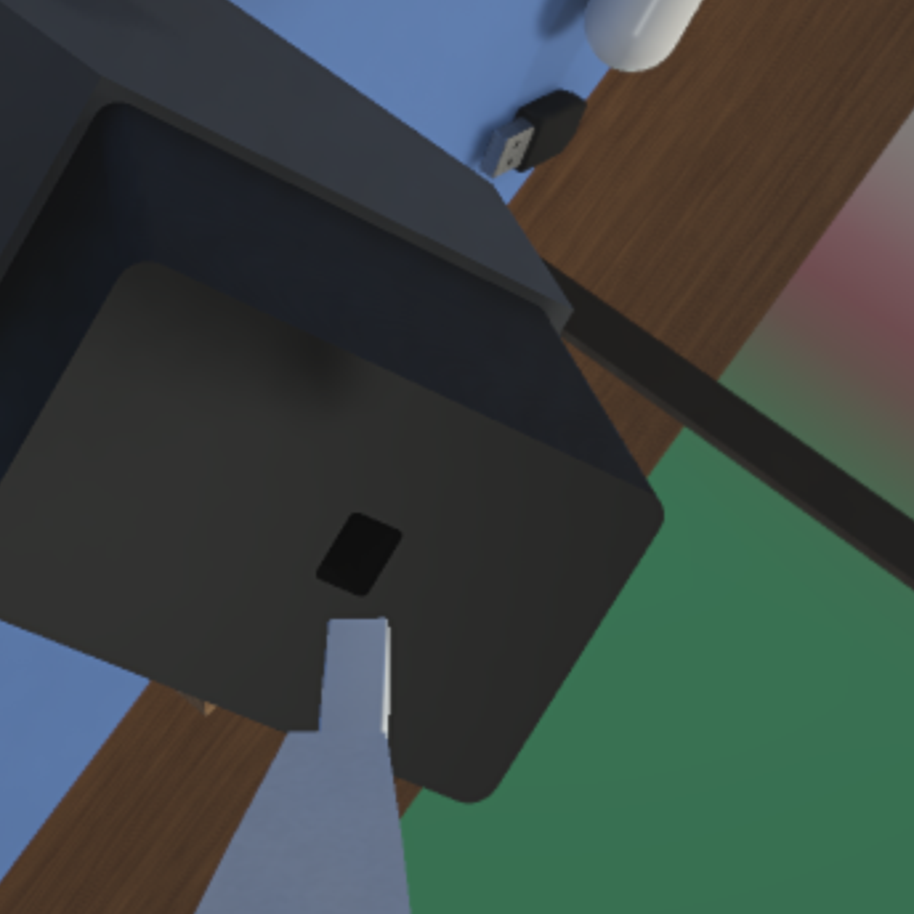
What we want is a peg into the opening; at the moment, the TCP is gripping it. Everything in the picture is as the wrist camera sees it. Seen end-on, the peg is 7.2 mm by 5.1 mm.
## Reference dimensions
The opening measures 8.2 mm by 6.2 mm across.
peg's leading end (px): [359, 653]
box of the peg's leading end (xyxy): [328, 616, 389, 690]
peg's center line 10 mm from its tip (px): [354, 719]
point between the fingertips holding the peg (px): [343, 854]
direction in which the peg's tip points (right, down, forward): [-0.03, -0.31, 0.95]
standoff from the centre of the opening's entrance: 2.99 cm
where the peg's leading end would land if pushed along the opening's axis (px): [313, 496]
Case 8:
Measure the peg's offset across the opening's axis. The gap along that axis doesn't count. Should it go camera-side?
No.
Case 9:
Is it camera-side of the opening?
Yes.
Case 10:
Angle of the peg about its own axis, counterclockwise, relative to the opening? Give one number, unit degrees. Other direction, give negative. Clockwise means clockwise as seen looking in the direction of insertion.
31
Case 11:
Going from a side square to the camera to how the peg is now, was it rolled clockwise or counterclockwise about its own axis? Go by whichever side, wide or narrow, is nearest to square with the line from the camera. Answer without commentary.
counterclockwise
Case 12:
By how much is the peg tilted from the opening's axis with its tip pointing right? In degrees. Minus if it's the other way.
11
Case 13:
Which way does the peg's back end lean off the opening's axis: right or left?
left
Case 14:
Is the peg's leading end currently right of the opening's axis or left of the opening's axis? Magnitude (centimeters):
left, 0.26 cm
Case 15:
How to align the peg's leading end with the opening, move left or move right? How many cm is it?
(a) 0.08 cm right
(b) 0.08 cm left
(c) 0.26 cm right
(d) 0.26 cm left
c
